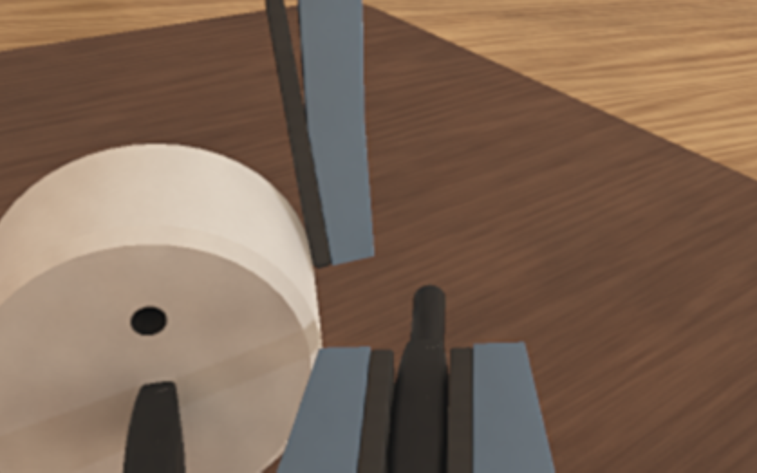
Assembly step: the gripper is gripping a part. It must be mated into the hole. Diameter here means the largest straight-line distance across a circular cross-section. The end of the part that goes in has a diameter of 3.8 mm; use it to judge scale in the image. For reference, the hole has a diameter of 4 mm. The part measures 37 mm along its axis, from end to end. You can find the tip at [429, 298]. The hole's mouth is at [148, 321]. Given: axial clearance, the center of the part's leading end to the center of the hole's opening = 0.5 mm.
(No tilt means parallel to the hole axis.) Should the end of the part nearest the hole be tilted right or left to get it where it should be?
left
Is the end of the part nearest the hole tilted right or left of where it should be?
right
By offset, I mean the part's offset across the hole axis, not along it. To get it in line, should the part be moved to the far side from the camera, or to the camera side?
To the camera side, 1.9 mm.
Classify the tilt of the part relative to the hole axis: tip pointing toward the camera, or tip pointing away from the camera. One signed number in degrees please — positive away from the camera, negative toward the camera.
3
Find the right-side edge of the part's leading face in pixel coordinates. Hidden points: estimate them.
[446, 297]
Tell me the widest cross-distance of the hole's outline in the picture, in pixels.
38
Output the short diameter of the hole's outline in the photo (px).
30
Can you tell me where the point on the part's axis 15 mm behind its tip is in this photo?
[424, 384]
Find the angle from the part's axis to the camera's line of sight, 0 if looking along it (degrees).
35
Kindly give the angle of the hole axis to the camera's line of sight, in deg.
38
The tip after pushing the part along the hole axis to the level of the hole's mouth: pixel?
[429, 295]
